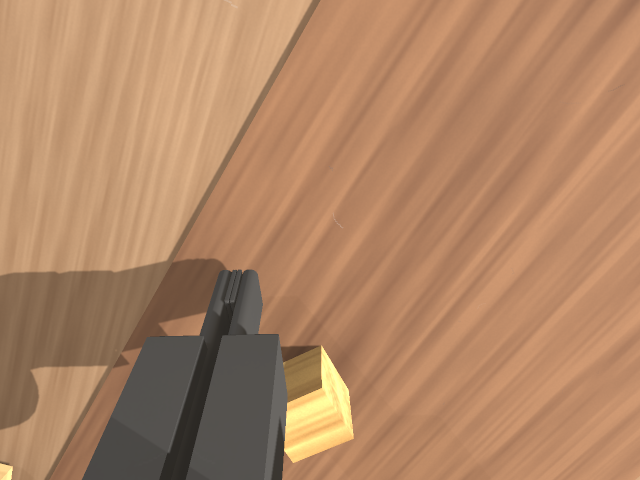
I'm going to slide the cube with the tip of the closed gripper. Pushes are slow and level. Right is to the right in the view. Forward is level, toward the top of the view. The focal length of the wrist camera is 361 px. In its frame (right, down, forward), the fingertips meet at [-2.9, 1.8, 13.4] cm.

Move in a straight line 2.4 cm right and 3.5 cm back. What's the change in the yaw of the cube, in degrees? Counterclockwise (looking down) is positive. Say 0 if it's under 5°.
-27
